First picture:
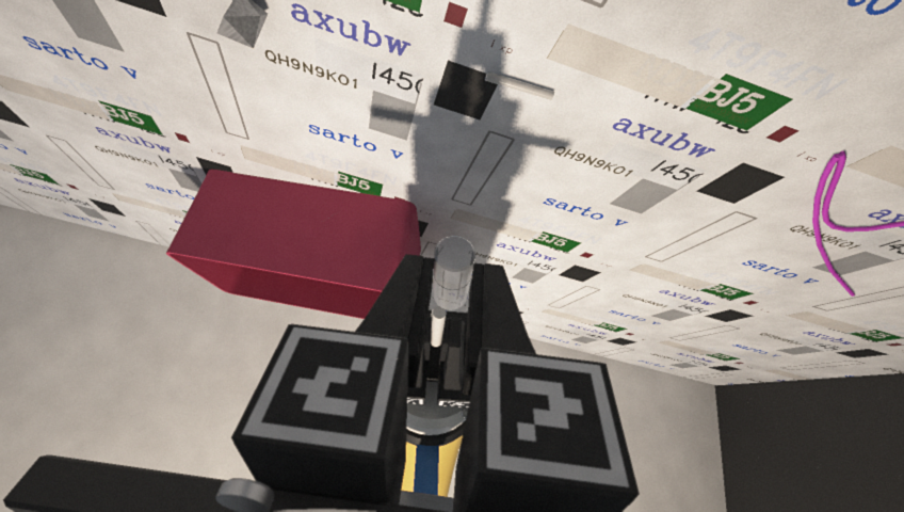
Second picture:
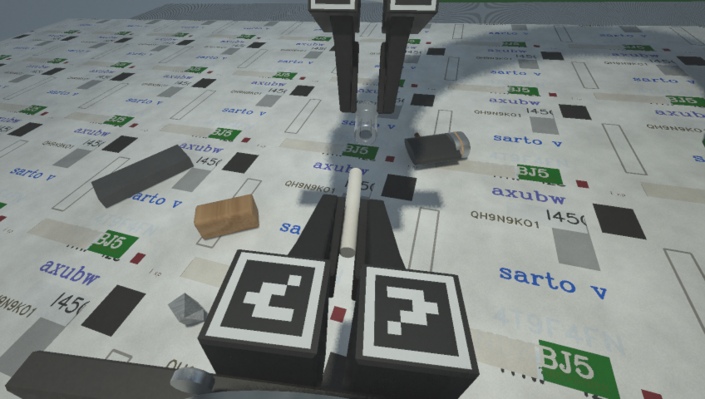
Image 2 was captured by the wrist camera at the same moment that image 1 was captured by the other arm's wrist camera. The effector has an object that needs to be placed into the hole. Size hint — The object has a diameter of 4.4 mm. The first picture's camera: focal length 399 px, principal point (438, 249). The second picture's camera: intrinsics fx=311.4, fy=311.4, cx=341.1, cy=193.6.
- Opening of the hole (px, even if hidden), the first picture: (450, 294)

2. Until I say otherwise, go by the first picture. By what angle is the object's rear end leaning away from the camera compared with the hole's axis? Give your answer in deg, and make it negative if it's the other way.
1.5

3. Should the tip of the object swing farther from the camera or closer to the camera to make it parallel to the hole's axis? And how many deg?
Farther, 1.5 degrees
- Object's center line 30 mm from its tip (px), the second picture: (348, 237)
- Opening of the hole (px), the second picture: (365, 135)
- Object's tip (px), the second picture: (355, 173)
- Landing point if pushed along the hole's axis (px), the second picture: (358, 141)
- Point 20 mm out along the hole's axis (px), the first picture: (447, 319)
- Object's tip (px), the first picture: (439, 312)
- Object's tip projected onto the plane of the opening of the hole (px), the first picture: (441, 284)
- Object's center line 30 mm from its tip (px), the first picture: (436, 337)
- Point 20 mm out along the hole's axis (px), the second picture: (364, 163)

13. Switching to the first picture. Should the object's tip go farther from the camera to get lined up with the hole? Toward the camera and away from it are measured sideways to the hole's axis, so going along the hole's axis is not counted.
No

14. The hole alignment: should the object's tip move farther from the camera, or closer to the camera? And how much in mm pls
Closer, 3 mm

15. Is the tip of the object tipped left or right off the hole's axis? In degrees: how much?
Right, 1.1 degrees

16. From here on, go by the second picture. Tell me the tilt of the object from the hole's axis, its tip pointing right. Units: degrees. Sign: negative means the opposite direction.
1.2
